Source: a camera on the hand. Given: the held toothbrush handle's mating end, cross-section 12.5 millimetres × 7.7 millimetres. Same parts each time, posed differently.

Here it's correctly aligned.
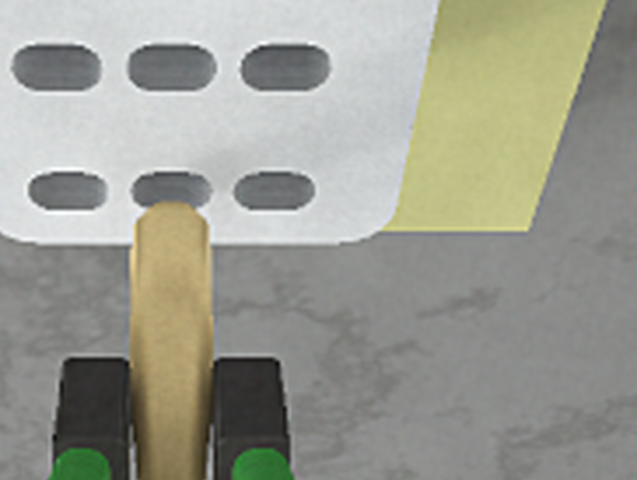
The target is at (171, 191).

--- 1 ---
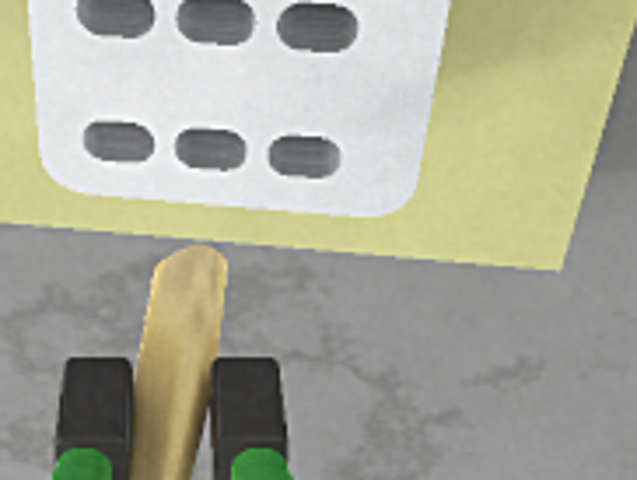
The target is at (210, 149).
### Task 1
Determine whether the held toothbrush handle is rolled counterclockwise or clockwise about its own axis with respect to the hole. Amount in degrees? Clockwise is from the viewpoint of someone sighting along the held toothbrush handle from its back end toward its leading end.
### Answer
Counterclockwise, 27°
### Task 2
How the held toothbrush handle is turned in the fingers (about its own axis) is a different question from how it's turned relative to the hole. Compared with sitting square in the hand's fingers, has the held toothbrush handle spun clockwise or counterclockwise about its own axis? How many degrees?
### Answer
Counterclockwise, 26°
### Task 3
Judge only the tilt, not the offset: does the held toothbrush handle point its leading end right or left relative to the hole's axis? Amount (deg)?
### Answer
Left, 1°
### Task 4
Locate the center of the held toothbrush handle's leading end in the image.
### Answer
(192, 258)
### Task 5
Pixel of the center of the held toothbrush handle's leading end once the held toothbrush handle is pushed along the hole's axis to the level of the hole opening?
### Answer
(208, 168)
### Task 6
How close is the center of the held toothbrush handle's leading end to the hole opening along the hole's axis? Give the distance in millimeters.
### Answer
26.5 mm

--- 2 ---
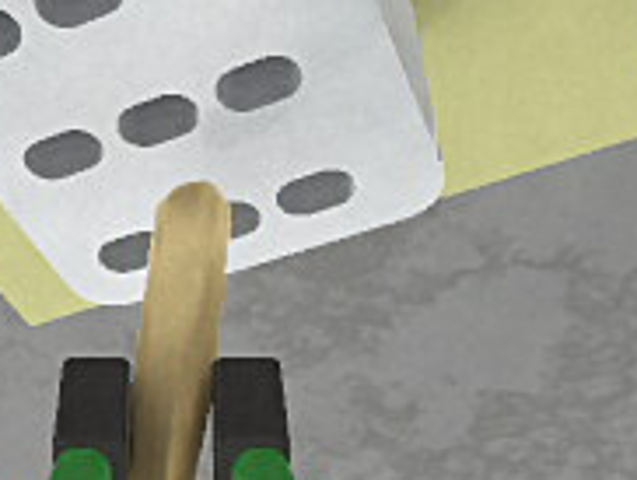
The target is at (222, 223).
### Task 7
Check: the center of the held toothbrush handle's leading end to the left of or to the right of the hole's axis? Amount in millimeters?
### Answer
Left, 4.3 mm
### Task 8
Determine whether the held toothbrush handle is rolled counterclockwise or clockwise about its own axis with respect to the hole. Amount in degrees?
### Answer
Clockwise, 2°
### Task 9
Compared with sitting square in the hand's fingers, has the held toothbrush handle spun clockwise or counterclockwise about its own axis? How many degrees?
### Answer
Counterclockwise, 24°
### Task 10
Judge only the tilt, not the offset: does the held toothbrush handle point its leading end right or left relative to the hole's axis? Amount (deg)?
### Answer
Right, 6°
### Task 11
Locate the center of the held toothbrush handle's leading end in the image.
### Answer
(195, 191)
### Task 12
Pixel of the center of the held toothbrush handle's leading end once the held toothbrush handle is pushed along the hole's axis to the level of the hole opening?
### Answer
(195, 161)
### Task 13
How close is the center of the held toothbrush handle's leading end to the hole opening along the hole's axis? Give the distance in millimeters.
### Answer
6.7 mm

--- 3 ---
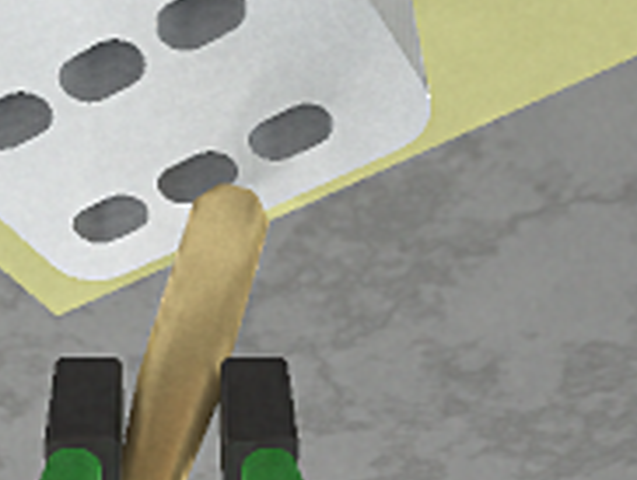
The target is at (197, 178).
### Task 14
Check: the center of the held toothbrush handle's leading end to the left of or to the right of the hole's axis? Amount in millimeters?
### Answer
Right, 6.1 mm
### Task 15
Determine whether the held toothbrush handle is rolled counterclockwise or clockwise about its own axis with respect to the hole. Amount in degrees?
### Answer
Clockwise, 39°
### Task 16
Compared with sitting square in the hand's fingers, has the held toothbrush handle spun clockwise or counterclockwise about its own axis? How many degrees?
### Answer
Clockwise, 4°
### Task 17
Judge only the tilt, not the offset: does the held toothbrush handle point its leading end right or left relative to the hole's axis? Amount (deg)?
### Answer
Right, 16°
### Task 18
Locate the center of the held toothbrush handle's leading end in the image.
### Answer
(236, 194)
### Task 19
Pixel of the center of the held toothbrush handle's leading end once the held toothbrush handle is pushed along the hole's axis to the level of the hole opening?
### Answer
(235, 183)
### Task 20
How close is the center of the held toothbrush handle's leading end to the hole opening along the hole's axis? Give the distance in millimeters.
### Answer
2.6 mm

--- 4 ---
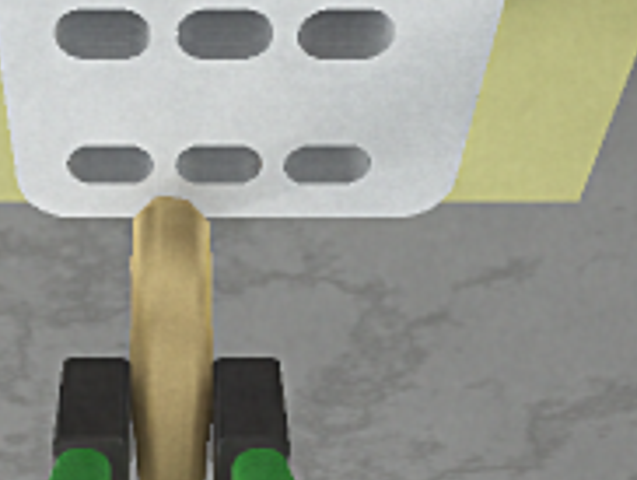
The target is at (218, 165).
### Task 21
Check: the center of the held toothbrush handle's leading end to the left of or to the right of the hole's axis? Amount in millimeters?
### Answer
Left, 7.6 mm
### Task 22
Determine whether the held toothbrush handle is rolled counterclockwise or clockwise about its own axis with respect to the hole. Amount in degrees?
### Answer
Clockwise, 14°
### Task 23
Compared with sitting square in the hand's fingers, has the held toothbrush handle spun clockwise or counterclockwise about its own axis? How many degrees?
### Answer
Clockwise, 14°
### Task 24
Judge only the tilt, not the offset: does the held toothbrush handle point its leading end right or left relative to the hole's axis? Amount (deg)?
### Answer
0°
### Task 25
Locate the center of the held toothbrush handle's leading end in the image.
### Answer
(171, 207)
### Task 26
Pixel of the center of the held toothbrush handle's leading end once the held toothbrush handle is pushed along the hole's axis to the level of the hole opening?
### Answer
(171, 203)
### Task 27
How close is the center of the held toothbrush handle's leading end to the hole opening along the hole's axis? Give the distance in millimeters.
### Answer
0.7 mm

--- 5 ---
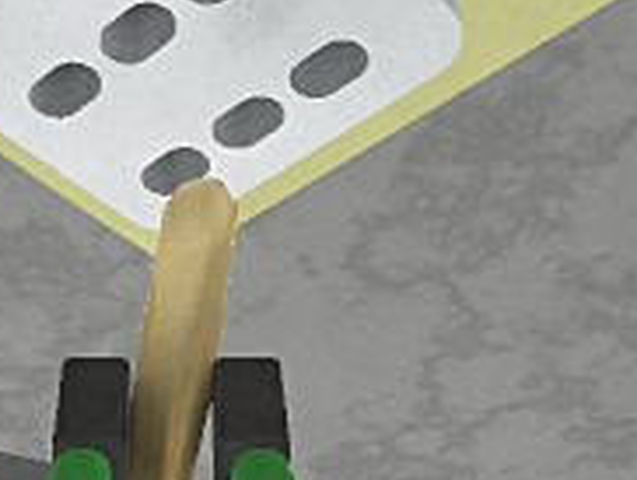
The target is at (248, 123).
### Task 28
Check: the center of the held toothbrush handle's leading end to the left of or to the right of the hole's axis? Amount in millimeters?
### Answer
Left, 7.1 mm
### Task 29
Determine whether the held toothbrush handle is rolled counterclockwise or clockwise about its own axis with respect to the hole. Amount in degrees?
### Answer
Clockwise, 15°
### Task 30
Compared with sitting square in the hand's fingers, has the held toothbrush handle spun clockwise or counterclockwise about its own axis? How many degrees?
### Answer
Counterclockwise, 31°
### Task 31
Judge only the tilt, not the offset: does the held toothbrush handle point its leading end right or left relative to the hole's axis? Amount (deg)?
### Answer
Right, 6°
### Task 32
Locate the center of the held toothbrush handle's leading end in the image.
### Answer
(203, 187)
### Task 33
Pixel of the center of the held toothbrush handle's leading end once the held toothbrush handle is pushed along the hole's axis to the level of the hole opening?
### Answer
(205, 117)
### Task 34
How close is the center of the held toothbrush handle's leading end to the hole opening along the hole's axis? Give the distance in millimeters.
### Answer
15.6 mm

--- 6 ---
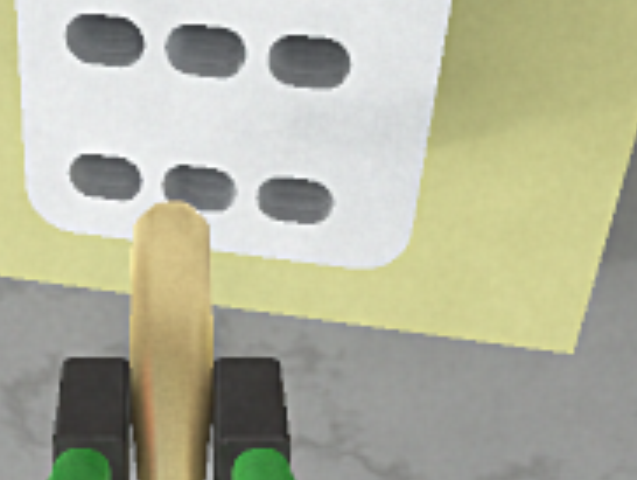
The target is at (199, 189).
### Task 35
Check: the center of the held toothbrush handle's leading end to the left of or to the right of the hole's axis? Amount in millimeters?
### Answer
Left, 3.0 mm
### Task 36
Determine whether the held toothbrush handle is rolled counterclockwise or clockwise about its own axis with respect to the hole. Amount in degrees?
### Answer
0°
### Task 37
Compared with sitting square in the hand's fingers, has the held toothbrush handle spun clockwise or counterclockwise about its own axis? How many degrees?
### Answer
0°
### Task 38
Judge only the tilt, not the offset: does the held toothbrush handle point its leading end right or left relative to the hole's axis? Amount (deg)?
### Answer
Left, 15°
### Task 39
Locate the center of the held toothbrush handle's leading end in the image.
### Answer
(171, 212)
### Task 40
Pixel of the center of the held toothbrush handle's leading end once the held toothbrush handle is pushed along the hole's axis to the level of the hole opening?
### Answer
(191, 161)
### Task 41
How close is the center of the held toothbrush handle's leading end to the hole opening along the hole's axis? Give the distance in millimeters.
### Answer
17.5 mm

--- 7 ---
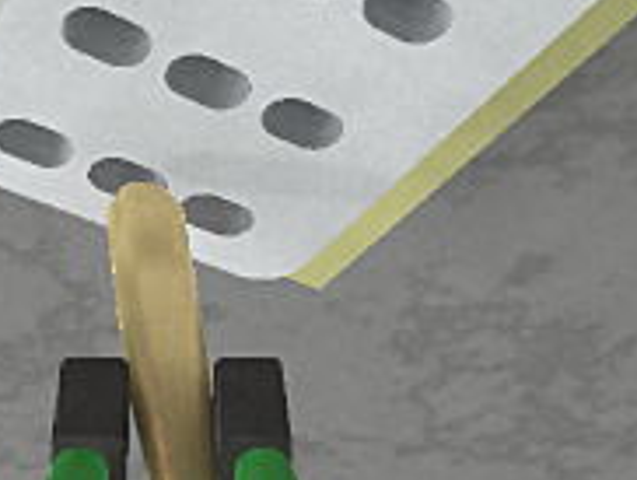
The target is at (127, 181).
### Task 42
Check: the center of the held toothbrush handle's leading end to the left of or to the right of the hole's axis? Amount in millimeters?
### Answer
Right, 2.4 mm
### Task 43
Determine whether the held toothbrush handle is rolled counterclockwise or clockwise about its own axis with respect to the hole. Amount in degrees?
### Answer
Counterclockwise, 15°
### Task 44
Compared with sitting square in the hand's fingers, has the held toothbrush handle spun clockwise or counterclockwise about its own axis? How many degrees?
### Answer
Clockwise, 15°
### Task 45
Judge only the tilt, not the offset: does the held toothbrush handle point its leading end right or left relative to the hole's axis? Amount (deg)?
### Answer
Left, 9°
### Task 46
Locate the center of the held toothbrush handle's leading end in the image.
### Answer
(142, 192)
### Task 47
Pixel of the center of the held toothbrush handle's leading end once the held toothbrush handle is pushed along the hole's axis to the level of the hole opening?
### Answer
(143, 165)
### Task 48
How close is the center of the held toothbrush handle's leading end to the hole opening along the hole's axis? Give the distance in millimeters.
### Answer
5.6 mm
